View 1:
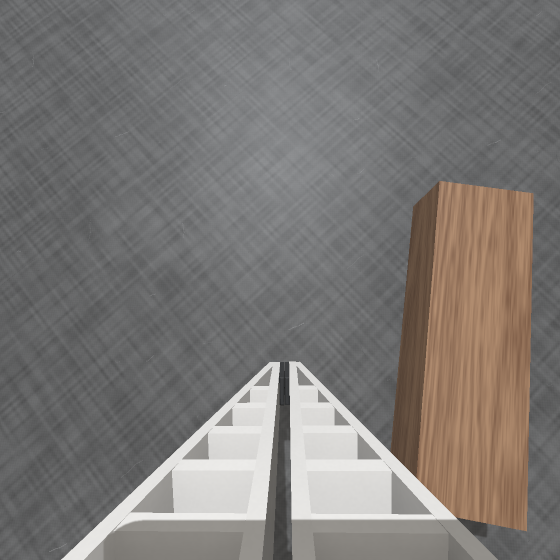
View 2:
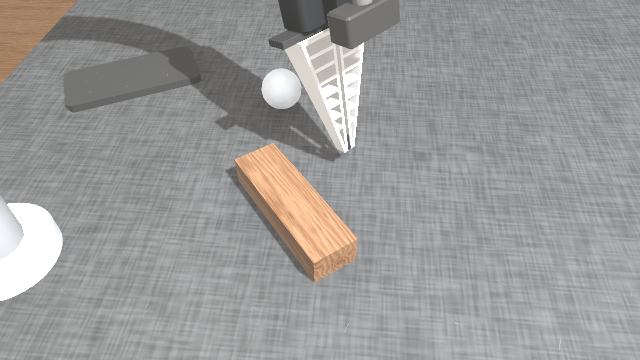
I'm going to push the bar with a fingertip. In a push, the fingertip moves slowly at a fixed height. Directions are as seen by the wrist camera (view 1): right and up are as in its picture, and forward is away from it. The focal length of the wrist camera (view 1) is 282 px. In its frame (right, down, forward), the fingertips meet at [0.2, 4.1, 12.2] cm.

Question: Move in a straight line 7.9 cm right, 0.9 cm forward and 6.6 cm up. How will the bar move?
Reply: It slides, and turns clockwise by about 15° (seen from above).

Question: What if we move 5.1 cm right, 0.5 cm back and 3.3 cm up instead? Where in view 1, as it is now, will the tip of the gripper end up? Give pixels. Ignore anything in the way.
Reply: [408, 297]

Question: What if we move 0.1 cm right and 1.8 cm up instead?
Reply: [287, 332]
